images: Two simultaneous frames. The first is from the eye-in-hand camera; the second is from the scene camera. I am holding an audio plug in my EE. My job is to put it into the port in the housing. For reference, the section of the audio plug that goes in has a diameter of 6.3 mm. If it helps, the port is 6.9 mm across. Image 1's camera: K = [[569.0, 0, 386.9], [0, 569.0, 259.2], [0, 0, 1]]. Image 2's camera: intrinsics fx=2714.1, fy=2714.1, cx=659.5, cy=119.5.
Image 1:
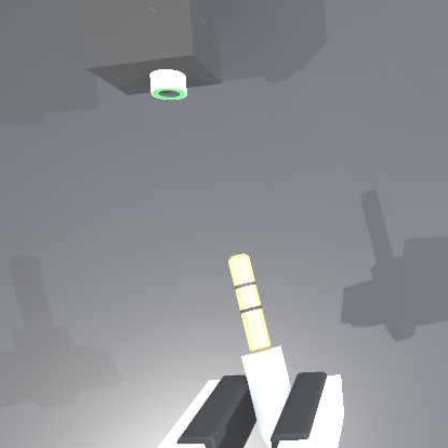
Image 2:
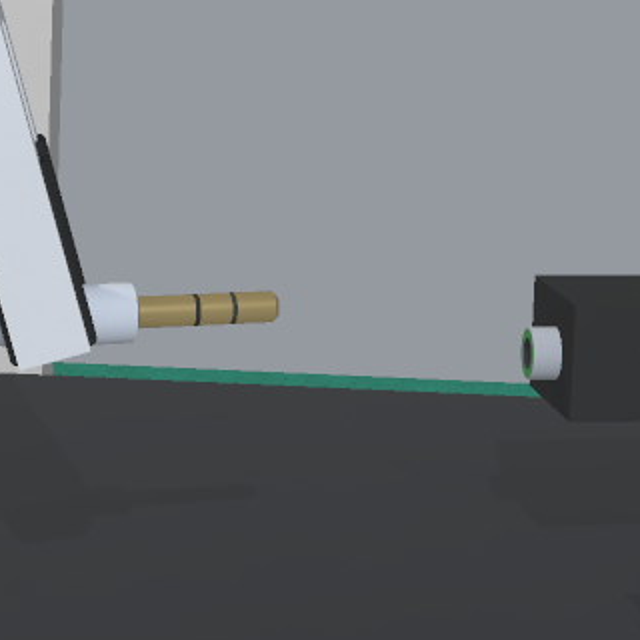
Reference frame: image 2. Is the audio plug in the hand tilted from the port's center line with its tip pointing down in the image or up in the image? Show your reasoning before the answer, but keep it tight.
Tip at x=276, y=306
30 mm back along its center line: x=130, y=312
If it were straight, that would be at x=125, y=306
The difference has a component of 6.4 px down in the image
At about 5.05 px/mm, that's 6.4 / 5.05 = 1.3 mm
Its rear end leans asin(1.3 / 30) = 2° that way, so its tip points up in the image
=> up
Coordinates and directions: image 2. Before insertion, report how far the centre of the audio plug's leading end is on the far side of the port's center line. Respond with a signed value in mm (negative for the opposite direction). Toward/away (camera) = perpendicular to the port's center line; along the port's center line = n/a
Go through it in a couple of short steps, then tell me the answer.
Image 2: tip at x=276, y=306, port at x=527, y=353
Image 1: tip at x=237, y=255, port at x=169, y=93
Let g be the gap along the axis, d the offset away from image 2's camera, and s the offset downward in image 2
s ≈ -10.1 mm
In image 2 it looks 50.8 mm out along the axis: 0.97 g + 0.24 d = 50.8
In image 1 it looks 16.4 mm across the axis (right is positive): -0.81 d + 0.58 s = 16.4
Solving: g = 59.2 mm, d = -27.5 mm
=> -27.5
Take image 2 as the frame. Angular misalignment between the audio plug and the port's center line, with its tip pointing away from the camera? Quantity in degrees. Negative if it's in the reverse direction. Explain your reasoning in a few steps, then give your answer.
If it were straight, the audio plug would be seen about 81° from end-on
It's seen about 72° from end-on
Its rear end leans 81 - 72 = 9° closer to the camera, so its tip points farther from the camera
=> 9
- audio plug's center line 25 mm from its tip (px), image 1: x=257, y=335
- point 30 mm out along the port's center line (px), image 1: x=175, y=179
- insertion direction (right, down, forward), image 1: [-0.09, -0.99, 0.06]
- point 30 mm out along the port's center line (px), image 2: x=391, y=354
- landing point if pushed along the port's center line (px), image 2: x=559, y=305
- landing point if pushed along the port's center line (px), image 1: x=223, y=67
